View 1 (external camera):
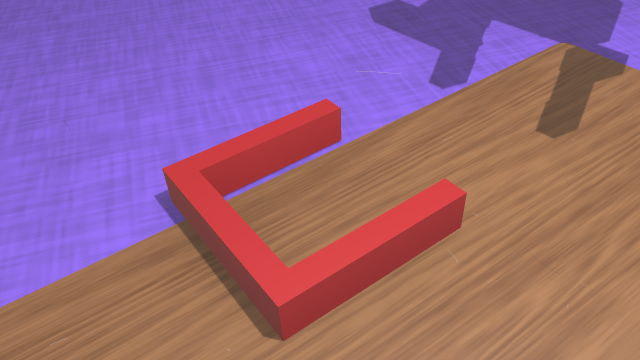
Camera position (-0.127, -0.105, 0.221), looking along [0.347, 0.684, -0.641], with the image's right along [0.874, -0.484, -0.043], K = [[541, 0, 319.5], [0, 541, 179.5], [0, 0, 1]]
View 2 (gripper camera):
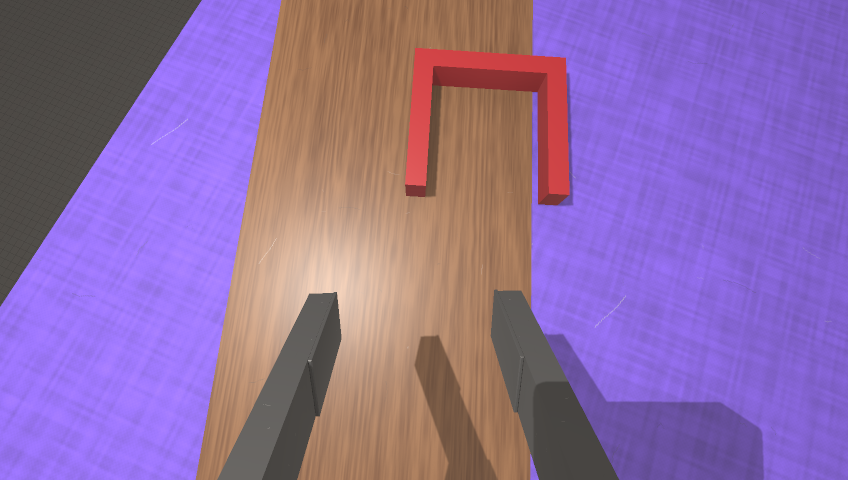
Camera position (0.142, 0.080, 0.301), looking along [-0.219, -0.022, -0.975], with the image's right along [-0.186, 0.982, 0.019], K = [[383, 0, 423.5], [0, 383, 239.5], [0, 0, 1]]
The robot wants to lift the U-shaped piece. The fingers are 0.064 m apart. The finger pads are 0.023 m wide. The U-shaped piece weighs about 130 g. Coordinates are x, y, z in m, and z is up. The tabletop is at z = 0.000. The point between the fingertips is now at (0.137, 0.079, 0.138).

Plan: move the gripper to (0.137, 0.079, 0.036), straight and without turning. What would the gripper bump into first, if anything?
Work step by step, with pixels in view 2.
Path of the gripper's tip: (416, 314) to (416, 318)
Height above the table: 0.138 m to 0.036 m
Nothing is in the way.
Answer: Nothing

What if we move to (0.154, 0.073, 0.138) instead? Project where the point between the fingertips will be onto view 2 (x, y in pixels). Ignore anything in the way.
(394, 354)

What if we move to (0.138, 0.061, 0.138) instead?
(372, 309)

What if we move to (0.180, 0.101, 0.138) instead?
(450, 433)

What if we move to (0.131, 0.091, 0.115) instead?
(443, 306)

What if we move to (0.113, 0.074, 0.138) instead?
(415, 256)

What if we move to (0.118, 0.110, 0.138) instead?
(495, 284)

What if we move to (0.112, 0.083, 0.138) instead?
(437, 257)

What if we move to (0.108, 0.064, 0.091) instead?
(399, 258)
